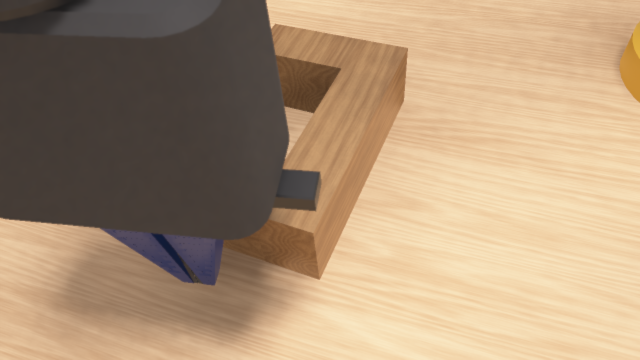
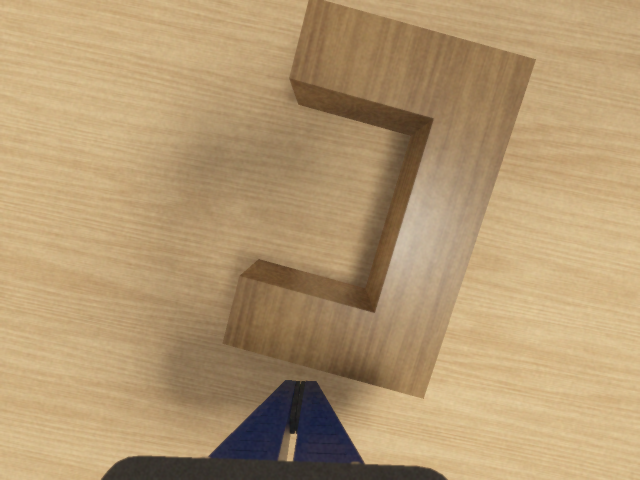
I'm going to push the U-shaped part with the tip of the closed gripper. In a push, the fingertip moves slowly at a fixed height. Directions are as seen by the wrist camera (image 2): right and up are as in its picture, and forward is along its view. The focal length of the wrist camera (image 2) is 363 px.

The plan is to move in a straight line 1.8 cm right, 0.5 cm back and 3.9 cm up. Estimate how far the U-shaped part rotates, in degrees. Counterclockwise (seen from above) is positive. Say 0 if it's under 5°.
0
